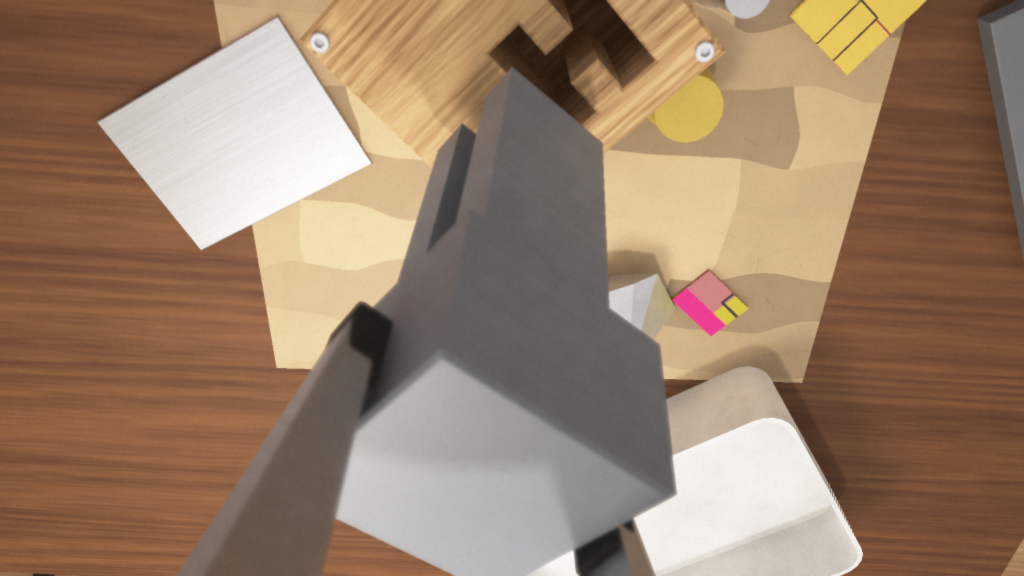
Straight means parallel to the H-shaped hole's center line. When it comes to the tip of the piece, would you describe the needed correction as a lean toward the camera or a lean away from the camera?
Away

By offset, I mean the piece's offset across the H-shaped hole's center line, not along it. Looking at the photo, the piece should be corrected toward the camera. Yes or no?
Yes

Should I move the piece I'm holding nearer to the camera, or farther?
I should move it nearer.

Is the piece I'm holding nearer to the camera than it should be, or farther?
It's farther than it should be.

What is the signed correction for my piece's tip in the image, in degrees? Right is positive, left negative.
-5°

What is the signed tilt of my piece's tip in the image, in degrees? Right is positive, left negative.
5°

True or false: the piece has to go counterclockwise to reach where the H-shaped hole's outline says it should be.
False.

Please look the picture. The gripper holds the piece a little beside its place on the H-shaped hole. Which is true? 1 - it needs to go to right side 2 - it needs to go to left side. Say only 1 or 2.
1
